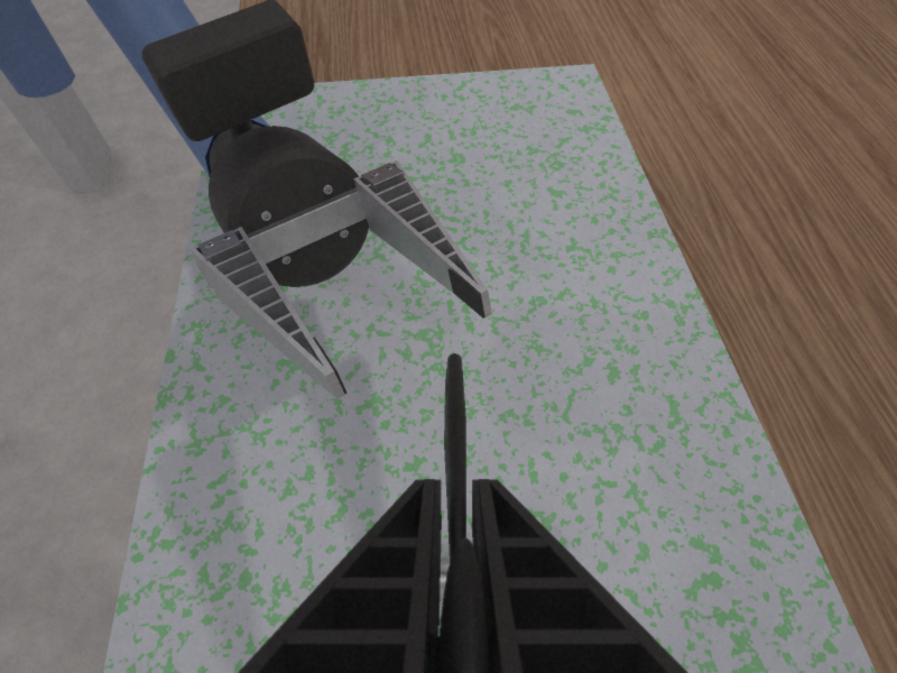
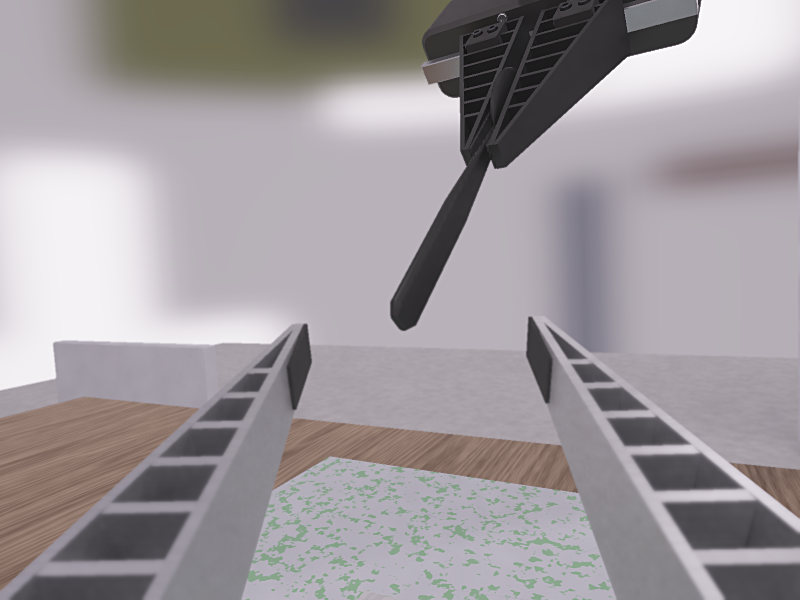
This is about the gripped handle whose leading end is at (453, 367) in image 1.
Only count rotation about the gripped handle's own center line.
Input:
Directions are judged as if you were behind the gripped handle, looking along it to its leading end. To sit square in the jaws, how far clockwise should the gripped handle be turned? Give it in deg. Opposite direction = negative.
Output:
-5
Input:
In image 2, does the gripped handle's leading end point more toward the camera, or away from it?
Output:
Toward
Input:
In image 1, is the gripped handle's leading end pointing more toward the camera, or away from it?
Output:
Away
